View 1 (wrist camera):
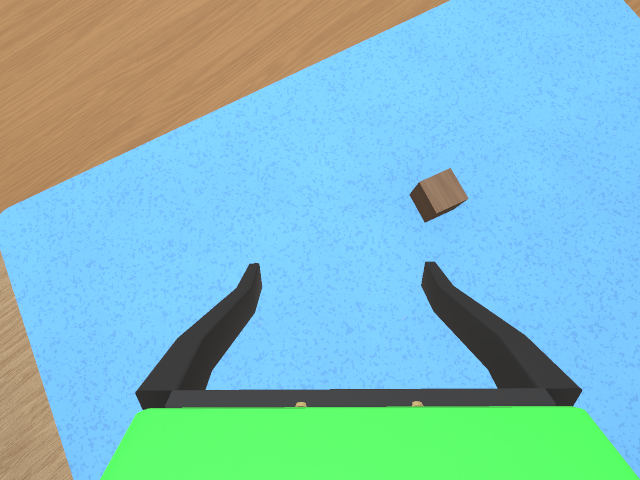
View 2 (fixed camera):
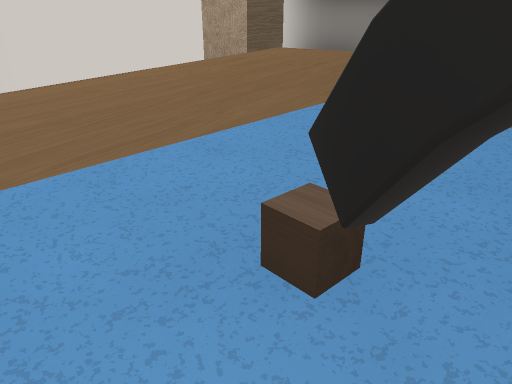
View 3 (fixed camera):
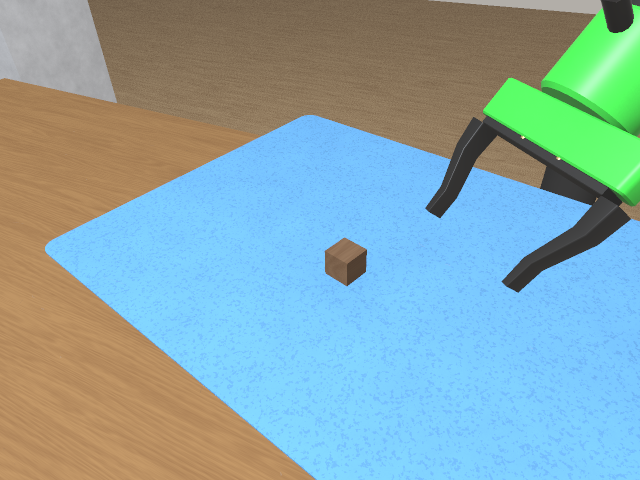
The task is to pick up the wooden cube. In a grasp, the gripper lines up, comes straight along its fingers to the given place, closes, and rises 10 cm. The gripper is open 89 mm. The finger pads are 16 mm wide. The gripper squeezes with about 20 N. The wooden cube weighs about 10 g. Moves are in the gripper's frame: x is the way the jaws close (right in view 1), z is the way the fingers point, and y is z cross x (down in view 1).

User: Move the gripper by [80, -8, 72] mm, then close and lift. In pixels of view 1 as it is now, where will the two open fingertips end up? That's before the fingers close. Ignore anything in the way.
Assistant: [383, 209] and [504, 208]

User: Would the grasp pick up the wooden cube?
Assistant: Yes.
